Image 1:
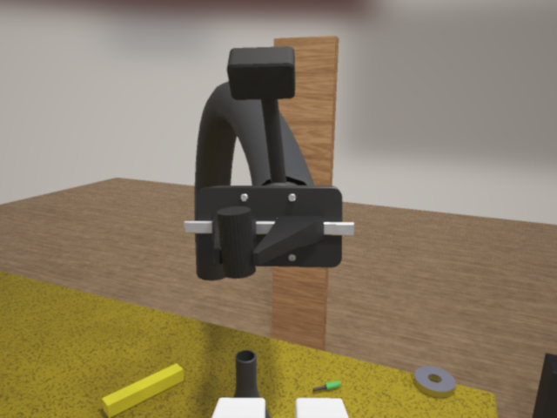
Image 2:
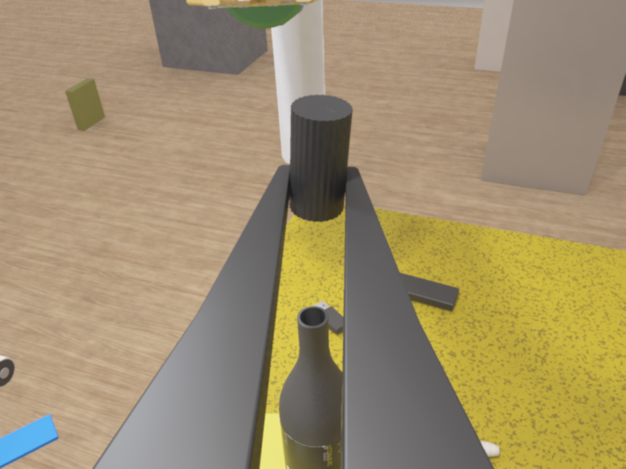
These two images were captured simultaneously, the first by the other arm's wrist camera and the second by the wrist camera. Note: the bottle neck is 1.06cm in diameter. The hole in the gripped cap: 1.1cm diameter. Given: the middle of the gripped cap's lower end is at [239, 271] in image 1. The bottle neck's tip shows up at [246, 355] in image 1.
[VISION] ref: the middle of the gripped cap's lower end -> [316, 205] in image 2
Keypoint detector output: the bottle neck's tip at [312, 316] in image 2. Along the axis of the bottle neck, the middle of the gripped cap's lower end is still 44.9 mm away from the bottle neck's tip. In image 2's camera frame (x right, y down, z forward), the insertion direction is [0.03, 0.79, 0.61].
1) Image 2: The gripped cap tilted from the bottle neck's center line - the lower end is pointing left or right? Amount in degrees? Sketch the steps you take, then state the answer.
Lower end at [316, 205]
20 mm back along its center line: [319, 142]
If it were straight, that would be at [314, 142]
The difference has a component of 5.6 px right
At about 3.85 px/mm, that's 5.6 / 3.85 = 1.5 mm
Its top leans asin(1.5 / 20) = 4° that way, so its lower end points left
=> 4° left
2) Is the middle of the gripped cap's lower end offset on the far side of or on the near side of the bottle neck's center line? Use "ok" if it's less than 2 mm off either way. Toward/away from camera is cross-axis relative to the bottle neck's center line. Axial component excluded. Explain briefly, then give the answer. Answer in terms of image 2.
Image 2: lower end at [316, 205], bottle neck at [312, 316]
Image 1: lower end at [239, 271], bottle neck at [246, 355]
Let g be the gap along the axis, d the offset away from image 2's camera, and s the offset to the right in image 2
s ≈ 2.6 mm
In image 2 it looks 30.9 mm out along the axis: 0.7 g + 0.72 d - 0.01 s = 30.9
In image 1 it looks 37.3 mm out along the axis: 0.82 g - 0.57 d + 0.07 s = 37.3
Solving: g = 44.8 mm, d = -0.6 mm
=> ok
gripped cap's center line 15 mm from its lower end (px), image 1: [236, 241]
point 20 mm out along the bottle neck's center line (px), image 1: [245, 320]
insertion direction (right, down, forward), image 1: [-0.01, 0.96, 0.27]
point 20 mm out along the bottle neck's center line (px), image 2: [310, 271]
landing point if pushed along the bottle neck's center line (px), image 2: [320, 317]
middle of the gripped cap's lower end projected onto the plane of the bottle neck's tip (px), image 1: [240, 355]
